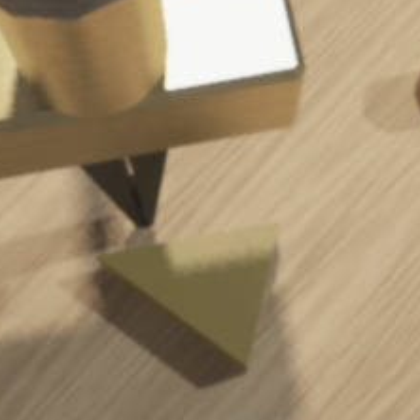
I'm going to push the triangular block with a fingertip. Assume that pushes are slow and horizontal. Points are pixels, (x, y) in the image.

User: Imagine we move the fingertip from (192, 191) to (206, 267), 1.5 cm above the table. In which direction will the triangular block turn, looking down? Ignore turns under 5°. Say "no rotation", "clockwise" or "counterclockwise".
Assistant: no rotation
